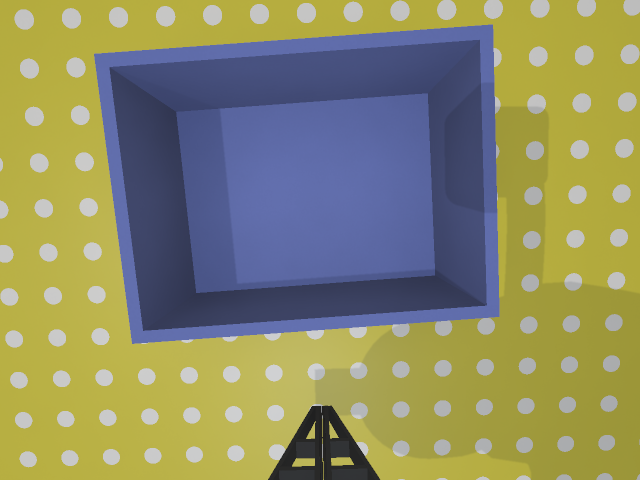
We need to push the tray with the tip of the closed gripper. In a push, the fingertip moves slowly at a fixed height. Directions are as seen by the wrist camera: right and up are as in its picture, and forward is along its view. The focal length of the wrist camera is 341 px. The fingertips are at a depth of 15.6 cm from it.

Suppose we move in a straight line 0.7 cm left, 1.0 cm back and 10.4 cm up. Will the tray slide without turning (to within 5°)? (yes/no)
yes

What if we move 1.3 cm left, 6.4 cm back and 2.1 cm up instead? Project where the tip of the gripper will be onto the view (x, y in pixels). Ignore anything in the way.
[274, 456]

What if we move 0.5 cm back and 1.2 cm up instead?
[322, 390]

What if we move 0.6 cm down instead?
[321, 426]
